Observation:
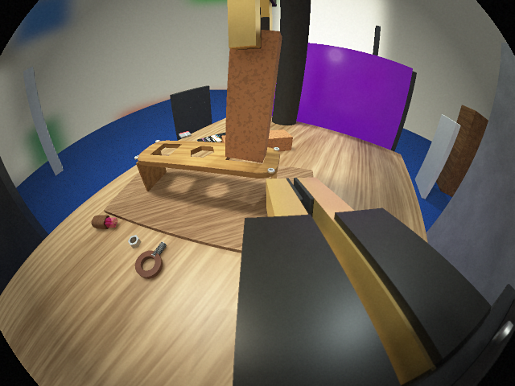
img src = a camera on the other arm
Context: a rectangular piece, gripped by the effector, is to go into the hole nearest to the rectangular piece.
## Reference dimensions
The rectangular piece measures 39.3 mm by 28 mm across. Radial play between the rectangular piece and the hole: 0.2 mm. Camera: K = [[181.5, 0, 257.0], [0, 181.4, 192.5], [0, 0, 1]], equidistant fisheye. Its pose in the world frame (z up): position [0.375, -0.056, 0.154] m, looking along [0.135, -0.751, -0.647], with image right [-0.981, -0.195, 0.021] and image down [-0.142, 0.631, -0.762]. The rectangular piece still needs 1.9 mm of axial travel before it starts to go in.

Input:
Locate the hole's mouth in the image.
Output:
[246, 155]

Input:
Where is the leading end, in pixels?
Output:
[246, 153]

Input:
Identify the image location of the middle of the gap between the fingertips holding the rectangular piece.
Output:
[253, 50]

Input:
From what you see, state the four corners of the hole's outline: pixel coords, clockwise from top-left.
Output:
[233, 148], [267, 151], [262, 164], [225, 159]

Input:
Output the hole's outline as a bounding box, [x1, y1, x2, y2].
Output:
[225, 148, 267, 164]

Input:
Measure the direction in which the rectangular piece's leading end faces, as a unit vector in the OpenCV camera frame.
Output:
[-0.10, 0.77, 0.64]

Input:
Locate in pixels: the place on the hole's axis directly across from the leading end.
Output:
[246, 153]

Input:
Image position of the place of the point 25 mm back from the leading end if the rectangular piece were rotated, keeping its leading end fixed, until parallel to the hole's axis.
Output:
[246, 132]

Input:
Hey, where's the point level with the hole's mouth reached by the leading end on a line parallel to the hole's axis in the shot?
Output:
[246, 155]

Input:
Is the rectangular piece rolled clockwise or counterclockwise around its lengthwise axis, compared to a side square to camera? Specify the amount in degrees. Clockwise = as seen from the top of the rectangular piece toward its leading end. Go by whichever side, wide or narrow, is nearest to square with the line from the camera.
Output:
12 degrees clockwise

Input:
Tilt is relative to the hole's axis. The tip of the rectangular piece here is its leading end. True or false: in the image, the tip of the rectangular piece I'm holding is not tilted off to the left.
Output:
False

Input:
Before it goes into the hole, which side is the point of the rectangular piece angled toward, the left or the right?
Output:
It's angled toward the left.

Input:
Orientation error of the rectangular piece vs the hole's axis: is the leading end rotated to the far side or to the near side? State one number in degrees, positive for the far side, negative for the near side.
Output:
0

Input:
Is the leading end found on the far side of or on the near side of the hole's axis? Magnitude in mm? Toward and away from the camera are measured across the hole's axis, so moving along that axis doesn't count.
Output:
Can't tell exactly from this view: somewhere between 6 mm to the near side and 4 mm to the far side. I'd look again from closer, or from another side.

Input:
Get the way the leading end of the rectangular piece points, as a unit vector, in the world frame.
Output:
[0.07, 0.03, -1.00]

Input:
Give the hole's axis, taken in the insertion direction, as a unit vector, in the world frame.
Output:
[0.00, 0.00, -1.00]

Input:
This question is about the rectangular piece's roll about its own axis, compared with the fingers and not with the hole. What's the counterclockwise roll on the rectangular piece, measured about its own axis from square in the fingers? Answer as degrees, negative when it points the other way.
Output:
5
